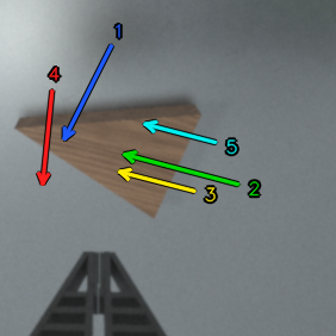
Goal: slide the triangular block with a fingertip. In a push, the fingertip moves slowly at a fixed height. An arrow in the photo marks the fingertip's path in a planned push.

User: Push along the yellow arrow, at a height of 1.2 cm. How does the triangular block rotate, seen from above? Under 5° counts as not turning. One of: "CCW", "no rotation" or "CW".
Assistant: CW
